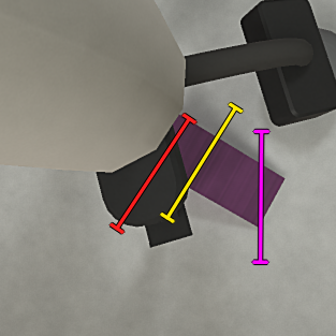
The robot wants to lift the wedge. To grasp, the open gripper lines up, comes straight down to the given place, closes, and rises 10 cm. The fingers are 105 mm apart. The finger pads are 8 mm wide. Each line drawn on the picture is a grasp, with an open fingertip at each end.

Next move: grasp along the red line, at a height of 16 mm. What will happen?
It's held firmly, and lifts cleanly.
